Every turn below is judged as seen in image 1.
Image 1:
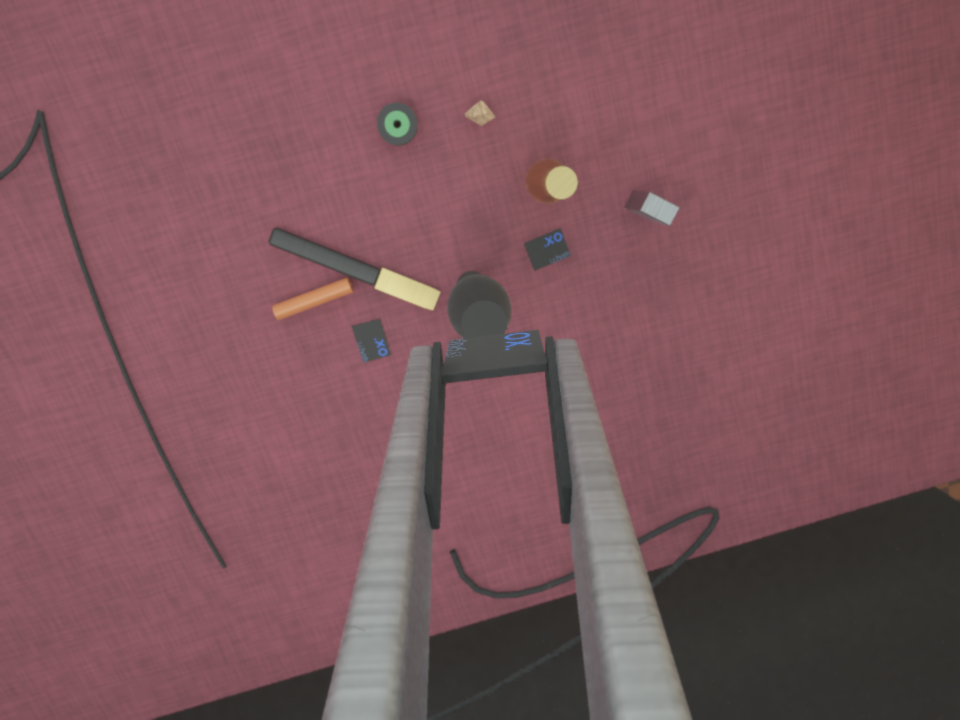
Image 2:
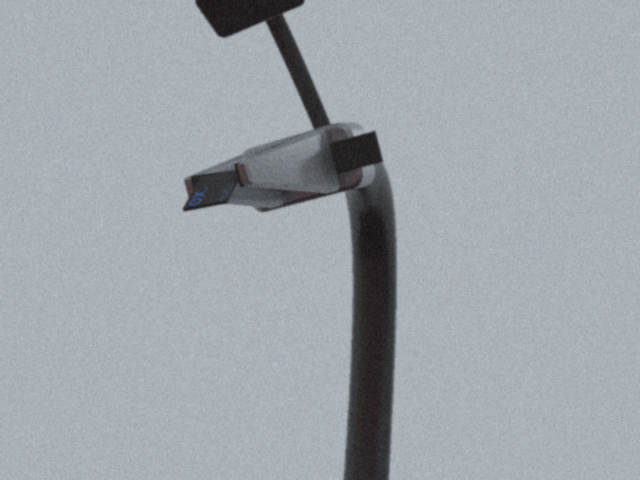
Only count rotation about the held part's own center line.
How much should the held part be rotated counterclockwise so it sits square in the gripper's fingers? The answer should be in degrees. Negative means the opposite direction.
-4.2

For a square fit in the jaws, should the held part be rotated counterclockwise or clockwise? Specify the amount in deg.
4.2 degrees clockwise
